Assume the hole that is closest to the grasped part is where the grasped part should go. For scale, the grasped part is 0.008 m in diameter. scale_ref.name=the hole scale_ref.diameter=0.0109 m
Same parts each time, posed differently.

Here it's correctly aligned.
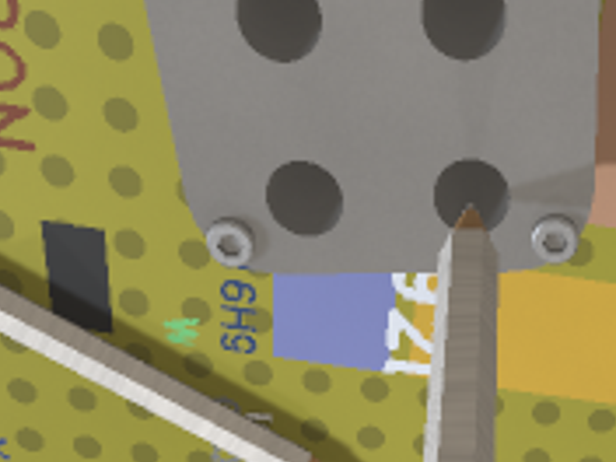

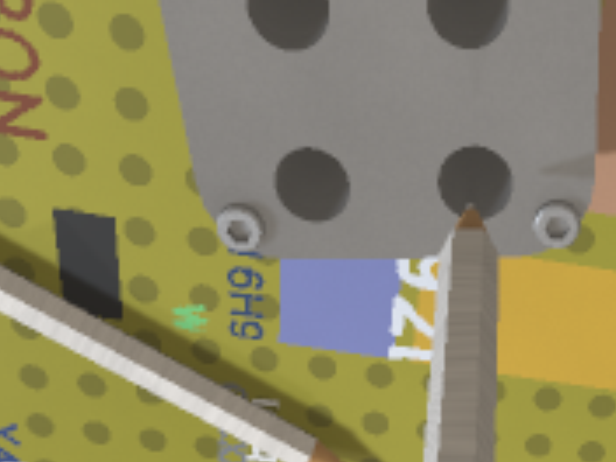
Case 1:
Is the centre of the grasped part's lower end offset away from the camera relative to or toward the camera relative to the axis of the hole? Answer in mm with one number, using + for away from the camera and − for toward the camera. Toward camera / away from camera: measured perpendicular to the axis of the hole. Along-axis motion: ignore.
-1

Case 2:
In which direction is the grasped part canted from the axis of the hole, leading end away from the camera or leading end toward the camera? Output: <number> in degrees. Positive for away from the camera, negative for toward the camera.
0

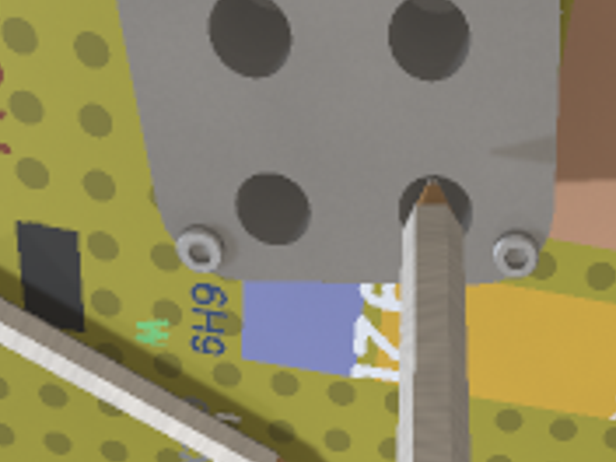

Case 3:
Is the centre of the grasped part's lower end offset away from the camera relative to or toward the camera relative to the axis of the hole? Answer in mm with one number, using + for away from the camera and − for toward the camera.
-8

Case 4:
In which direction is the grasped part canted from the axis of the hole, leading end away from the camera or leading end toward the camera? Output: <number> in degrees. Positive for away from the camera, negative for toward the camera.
-1

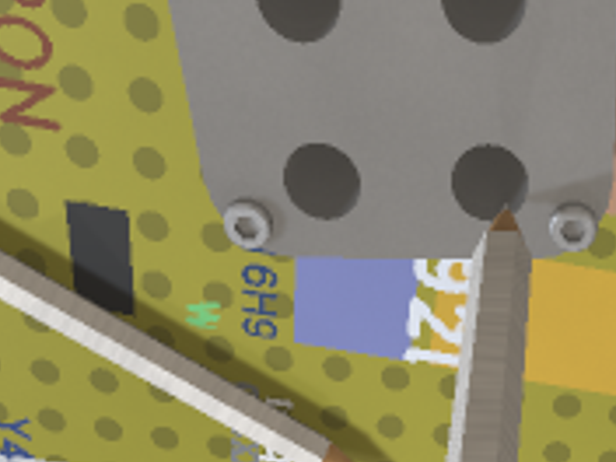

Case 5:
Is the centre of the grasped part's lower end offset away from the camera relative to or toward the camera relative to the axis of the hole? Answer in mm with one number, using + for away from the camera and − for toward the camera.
2

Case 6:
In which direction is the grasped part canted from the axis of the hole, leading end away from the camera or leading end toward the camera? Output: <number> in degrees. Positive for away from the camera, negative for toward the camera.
0

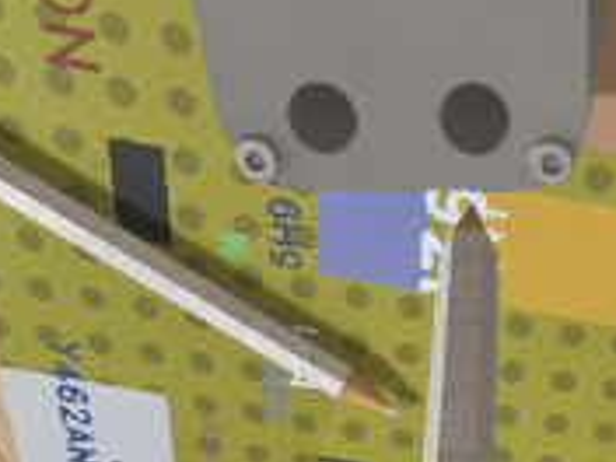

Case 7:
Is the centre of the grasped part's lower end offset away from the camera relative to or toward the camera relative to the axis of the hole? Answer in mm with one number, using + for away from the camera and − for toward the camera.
-1

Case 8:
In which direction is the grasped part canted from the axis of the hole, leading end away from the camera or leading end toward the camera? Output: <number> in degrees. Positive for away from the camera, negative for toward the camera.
4

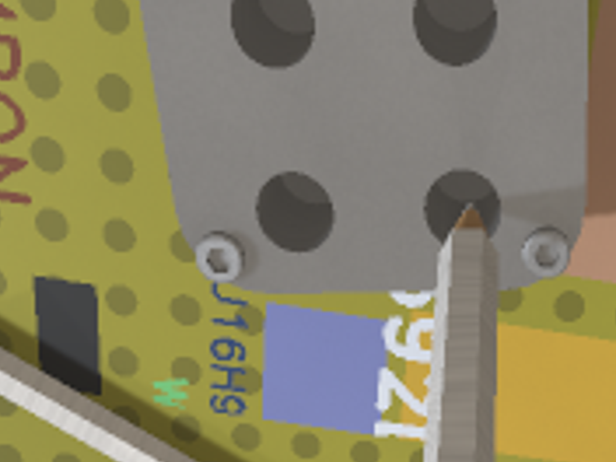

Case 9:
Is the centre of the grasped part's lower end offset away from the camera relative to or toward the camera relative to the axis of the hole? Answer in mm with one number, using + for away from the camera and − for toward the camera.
-1

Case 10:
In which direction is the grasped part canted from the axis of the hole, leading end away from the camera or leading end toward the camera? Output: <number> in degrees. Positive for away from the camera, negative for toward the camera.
-10

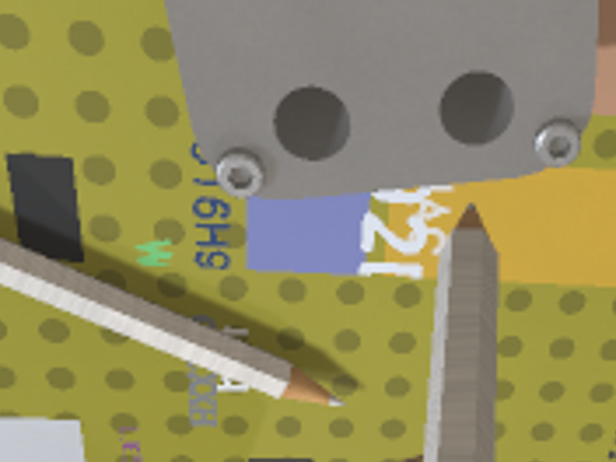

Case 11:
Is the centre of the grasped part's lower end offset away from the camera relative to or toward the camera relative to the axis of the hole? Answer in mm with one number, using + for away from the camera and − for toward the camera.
4

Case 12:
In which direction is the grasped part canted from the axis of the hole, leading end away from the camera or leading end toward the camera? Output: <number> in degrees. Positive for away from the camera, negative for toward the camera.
9

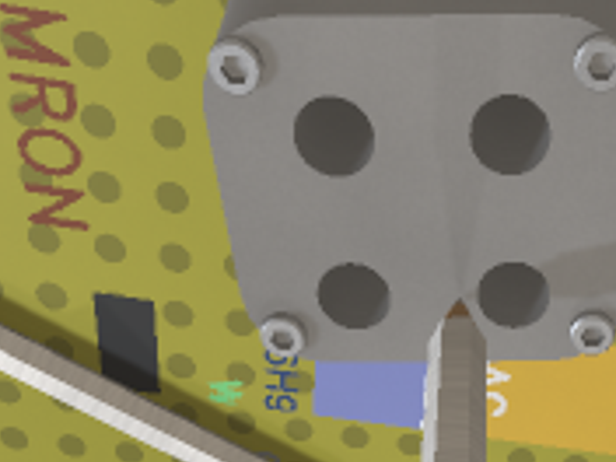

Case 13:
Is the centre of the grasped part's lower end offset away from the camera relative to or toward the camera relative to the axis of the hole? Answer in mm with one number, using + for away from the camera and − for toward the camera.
1

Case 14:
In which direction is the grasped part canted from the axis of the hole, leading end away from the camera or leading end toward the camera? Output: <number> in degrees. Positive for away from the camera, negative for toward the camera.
9
